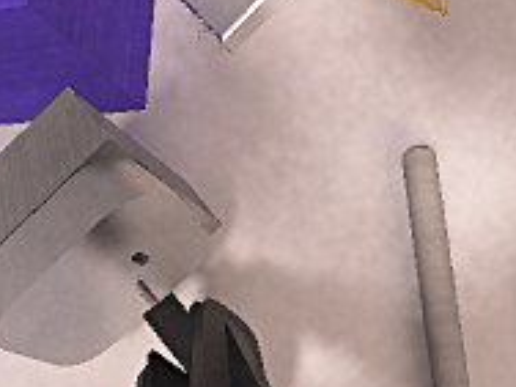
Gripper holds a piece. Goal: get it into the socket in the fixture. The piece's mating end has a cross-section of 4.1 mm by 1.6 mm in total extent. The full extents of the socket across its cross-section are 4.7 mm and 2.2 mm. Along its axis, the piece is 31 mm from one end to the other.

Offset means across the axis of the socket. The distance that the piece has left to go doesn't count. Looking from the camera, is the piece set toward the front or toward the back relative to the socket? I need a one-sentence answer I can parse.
It is set toward the back.
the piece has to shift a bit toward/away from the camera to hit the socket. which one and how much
toward, 4 mm
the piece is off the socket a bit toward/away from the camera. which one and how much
away, 4 mm
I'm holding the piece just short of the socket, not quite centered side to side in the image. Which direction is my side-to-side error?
Leftward.
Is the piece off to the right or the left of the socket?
It's off to the left.
